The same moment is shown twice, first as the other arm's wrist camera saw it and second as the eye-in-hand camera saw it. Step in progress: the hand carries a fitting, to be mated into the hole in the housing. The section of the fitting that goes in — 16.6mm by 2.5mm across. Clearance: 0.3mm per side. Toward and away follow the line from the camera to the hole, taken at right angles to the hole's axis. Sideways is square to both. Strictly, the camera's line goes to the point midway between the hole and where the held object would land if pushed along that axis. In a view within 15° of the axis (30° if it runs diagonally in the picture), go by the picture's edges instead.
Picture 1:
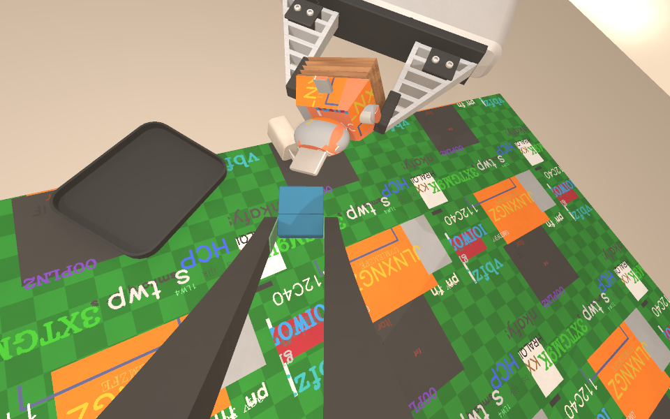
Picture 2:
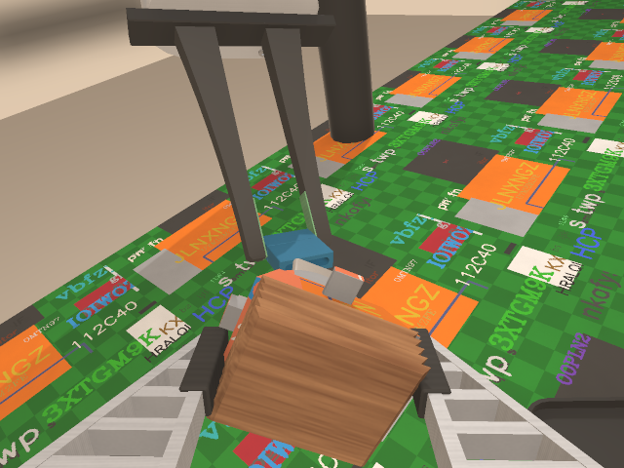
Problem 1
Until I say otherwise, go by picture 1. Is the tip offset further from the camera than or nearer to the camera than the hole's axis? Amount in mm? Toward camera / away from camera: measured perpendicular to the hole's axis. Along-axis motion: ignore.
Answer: Nearer, 2.4 mm
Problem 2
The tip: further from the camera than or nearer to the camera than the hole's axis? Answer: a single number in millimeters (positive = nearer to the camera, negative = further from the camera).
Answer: 2.4
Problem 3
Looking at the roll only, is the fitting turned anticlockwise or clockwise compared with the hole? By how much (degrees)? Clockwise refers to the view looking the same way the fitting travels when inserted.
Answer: Clockwise, 23°
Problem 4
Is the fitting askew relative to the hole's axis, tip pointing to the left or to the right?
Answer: Left
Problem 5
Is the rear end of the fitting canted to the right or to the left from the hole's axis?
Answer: Right
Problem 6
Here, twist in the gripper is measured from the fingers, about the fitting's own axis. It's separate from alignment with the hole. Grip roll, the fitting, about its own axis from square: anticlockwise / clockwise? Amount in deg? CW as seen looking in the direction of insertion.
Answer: Clockwise, 23°
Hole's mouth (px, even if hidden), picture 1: (302, 188)
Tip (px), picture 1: (302, 171)
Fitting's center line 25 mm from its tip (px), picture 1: (323, 131)
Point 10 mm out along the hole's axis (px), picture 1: (302, 169)
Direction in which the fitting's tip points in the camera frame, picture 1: [-0.41, 0.87, -0.28]
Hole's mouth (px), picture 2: (307, 264)
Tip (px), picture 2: (315, 268)
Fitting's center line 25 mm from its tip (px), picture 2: (315, 309)
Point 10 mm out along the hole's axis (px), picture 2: (319, 277)
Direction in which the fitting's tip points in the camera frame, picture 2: [0.01, -0.41, 0.91]
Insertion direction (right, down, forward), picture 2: [-0.41, -0.36, 0.84]
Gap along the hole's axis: 7.7 mm
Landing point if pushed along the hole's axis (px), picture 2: (307, 258)
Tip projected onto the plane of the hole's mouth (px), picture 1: (302, 186)
